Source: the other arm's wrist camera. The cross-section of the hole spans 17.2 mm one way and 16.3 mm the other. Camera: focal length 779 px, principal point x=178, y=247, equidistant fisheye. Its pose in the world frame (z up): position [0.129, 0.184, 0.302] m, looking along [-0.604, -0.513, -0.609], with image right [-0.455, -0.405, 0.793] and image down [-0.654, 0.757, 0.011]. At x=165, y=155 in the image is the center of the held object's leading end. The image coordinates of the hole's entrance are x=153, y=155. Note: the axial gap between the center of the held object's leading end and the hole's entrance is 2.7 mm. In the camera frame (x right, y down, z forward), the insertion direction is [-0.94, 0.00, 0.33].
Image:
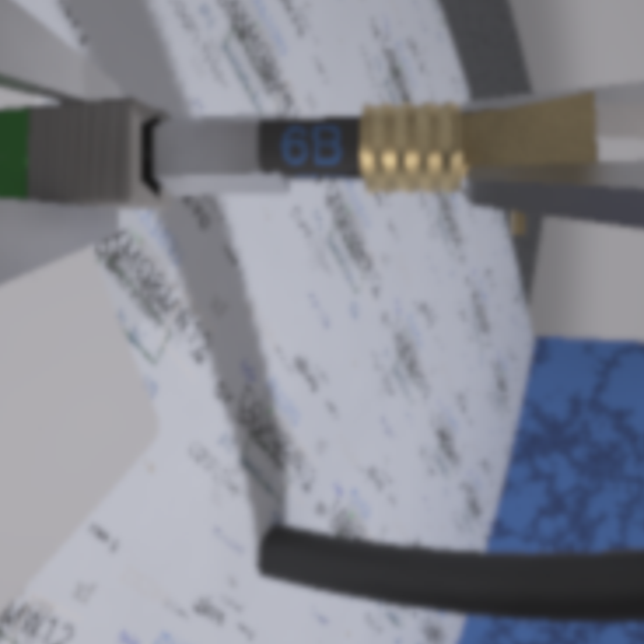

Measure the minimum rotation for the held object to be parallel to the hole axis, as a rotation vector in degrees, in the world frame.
[0, 0, 0]
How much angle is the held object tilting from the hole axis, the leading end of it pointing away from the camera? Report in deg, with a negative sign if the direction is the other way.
0
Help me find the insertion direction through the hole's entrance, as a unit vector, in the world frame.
[0.23, 0.21, -0.95]
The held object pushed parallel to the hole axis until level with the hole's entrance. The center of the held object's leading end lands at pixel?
x=153, y=155
